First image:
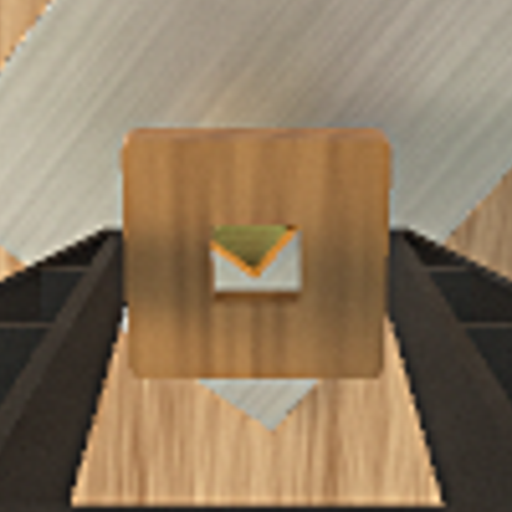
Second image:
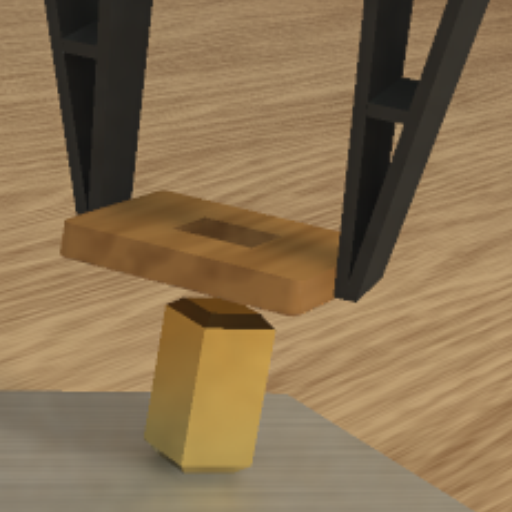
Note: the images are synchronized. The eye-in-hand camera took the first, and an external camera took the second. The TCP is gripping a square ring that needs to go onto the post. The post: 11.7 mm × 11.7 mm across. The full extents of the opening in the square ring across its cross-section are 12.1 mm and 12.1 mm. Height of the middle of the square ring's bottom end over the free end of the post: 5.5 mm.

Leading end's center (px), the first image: [256, 249]
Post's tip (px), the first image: [248, 234]
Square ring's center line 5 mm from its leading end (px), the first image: [256, 264]
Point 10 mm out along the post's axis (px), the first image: [248, 262]
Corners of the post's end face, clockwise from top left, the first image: [243, 197], [288, 229], [253, 270], [209, 238]
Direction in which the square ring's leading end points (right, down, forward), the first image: [0.00, -0.37, 0.93]
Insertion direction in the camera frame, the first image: [0.00, -0.37, 0.93]
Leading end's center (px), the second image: [221, 266]
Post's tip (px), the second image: [222, 305]
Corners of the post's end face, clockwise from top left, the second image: [184, 296], [232, 297], [261, 314], [211, 313]
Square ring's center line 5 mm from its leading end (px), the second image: [227, 233]
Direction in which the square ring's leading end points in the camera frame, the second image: [-0.12, 0.96, 0.24]
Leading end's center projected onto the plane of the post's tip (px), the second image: [215, 303]
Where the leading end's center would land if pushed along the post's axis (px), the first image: [256, 234]

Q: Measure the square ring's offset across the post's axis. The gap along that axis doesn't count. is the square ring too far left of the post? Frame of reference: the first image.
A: no
